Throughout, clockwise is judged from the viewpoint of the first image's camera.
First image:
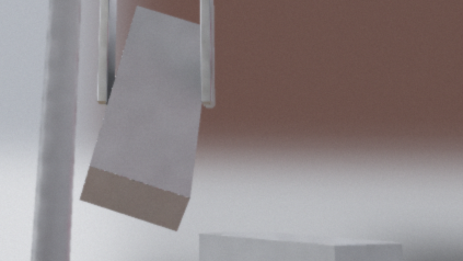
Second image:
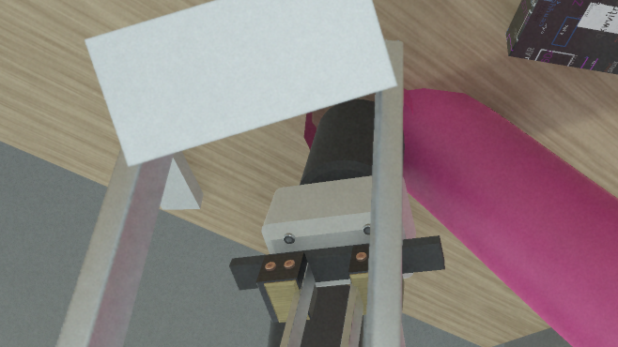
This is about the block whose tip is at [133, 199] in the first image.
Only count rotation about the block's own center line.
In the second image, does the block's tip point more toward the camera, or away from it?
Away
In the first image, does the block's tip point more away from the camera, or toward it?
Toward
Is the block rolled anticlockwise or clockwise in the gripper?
Clockwise
